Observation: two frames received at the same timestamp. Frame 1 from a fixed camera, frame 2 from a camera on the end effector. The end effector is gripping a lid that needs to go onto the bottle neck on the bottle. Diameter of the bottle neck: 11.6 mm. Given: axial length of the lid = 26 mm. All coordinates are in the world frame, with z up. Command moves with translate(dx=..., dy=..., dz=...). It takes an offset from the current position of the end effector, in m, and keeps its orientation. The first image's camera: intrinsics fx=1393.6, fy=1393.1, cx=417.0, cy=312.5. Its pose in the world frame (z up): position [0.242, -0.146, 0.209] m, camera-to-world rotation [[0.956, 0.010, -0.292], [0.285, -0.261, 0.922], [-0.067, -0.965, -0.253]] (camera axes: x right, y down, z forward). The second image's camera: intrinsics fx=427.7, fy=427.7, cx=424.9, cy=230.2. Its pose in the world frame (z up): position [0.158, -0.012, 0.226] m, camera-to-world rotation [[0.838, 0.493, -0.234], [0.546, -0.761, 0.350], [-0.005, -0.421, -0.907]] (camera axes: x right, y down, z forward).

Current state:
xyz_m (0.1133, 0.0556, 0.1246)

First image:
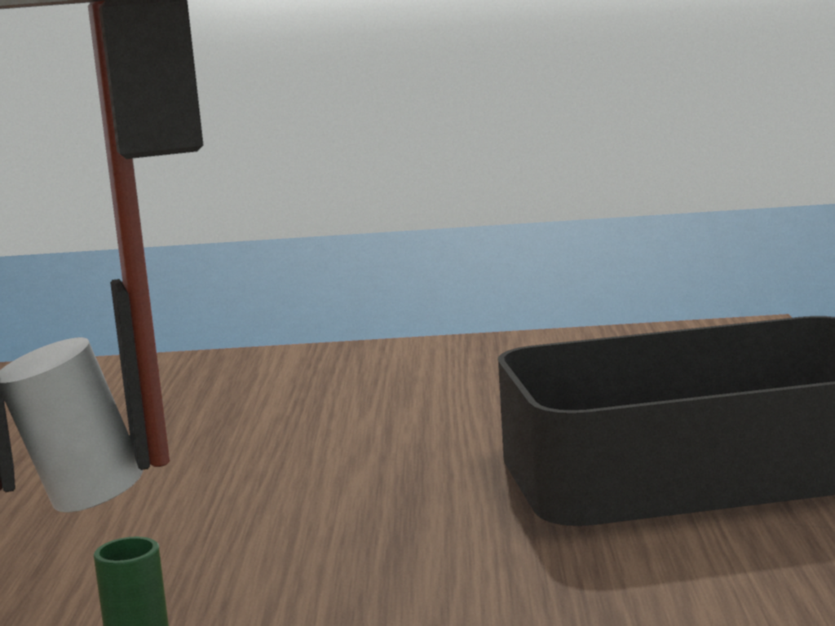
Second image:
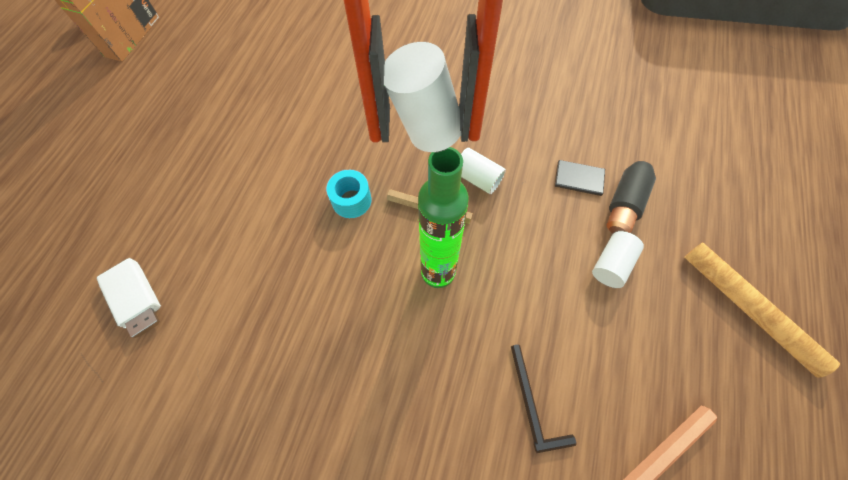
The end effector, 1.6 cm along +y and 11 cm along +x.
translate(dx=0.1100, dy=0.0160, dz=0.0000)

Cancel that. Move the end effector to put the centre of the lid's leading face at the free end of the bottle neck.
translate(dx=0.0049, dy=-0.0016, dz=-0.0109)
